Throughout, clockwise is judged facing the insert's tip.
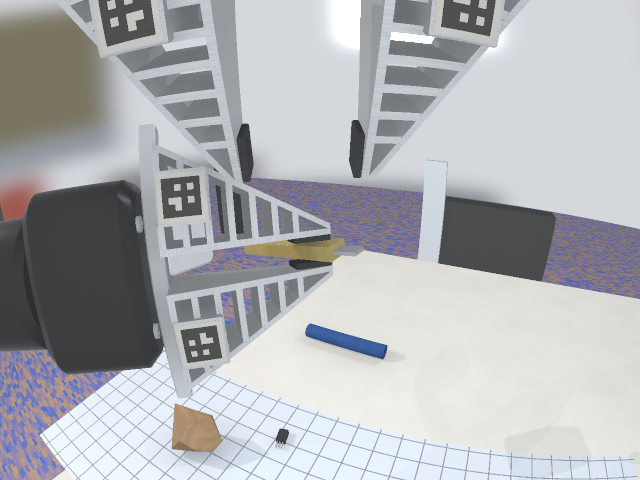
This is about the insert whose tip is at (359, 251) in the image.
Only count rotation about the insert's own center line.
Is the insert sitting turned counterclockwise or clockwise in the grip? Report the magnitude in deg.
counterclockwise, 12°
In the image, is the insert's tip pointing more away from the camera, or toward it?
toward
